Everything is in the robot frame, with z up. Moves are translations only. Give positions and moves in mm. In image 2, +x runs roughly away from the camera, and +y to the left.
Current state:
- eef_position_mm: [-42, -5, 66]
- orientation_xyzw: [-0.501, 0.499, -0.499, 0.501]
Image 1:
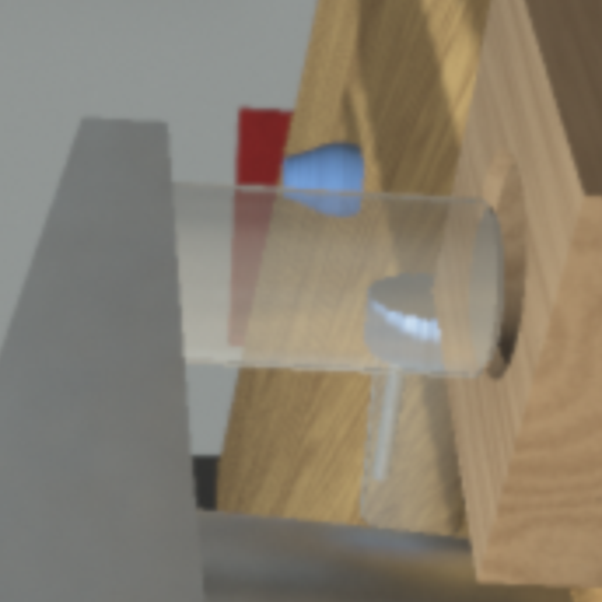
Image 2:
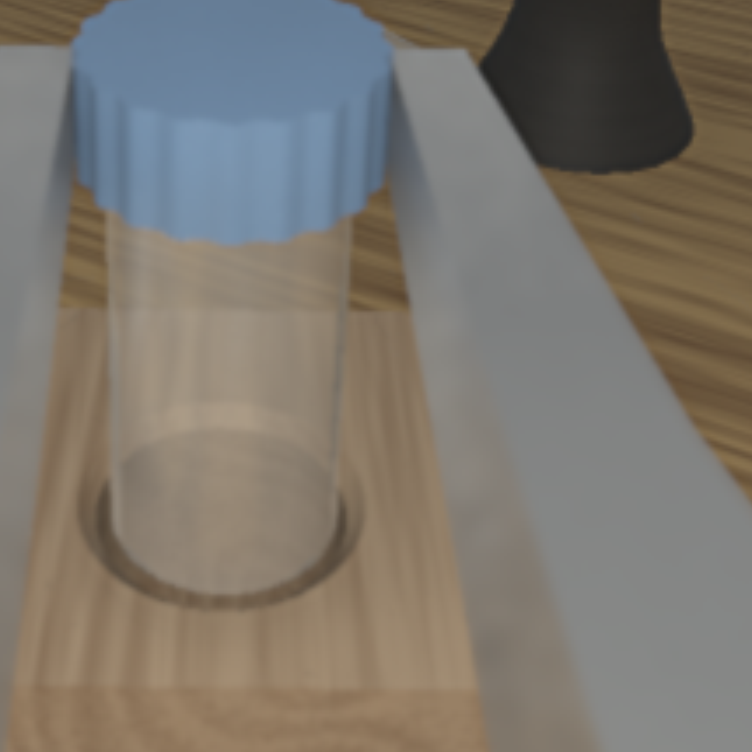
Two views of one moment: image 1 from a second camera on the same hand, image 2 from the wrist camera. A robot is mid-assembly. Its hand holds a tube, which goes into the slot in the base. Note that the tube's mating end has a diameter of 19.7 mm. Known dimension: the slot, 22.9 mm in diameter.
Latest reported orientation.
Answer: [-0.501, 0.499, -0.499, 0.501]
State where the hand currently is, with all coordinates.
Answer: [-42, -5, 66]
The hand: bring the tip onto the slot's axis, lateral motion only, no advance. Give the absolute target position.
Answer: [-37, -5, 66]
